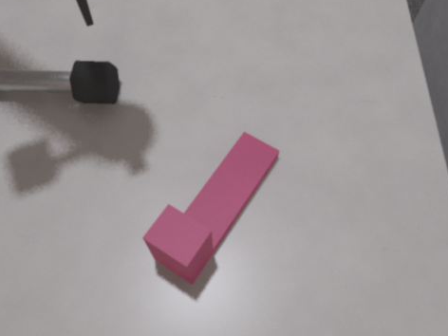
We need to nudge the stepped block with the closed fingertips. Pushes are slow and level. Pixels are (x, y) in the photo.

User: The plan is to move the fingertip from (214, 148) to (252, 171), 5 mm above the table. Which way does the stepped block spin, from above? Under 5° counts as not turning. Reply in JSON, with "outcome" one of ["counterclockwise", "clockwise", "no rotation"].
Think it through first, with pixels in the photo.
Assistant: In the photo, it goes mostly right.
The center of mass is at (203, 219). Projected to the push's height, it's at (204, 225).
The push's line passes above the center of mass.
Pushing right, above the center of mass, turns it clockwise.
Answer: {"outcome": "clockwise"}
